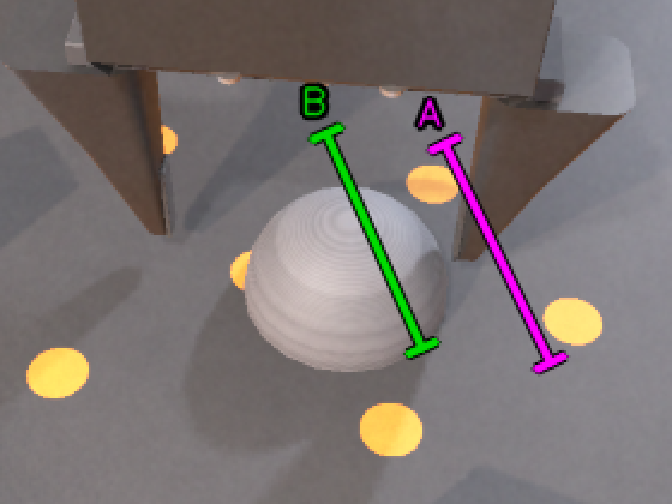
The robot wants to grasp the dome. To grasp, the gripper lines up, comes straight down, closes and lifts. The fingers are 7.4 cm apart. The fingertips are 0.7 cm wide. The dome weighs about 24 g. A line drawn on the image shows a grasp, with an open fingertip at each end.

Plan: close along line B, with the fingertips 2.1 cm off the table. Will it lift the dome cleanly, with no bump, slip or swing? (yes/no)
no
